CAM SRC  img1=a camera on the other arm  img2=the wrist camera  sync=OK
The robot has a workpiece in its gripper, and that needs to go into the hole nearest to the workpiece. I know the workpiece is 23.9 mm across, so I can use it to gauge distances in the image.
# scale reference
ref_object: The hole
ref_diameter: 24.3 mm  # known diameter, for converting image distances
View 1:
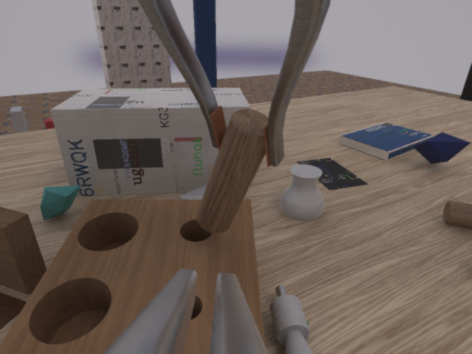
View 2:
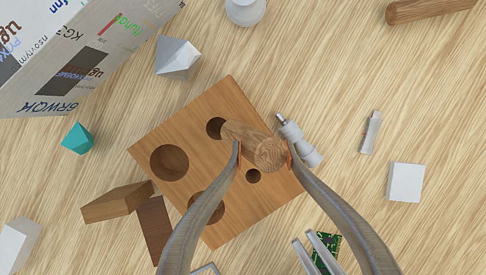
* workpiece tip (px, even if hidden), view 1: (213, 219)
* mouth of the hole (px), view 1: (196, 230)
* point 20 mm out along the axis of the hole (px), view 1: (195, 208)
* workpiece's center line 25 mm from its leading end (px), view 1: (223, 195)
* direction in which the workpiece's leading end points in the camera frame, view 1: [-0.30, 0.68, 0.67]
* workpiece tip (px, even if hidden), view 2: (232, 131)
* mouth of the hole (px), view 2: (217, 128)
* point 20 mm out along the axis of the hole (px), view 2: (215, 132)
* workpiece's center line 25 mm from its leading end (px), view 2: (241, 136)
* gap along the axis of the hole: 17.0 mm
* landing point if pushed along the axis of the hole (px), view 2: (232, 128)
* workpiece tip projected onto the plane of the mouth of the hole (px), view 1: (214, 238)
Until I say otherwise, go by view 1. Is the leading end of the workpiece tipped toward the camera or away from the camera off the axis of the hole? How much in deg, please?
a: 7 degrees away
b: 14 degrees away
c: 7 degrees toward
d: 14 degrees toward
b
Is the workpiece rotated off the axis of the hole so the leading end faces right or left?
left
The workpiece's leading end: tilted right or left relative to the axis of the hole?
left
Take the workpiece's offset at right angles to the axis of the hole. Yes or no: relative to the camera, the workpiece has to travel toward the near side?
No
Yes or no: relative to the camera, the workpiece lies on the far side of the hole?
No
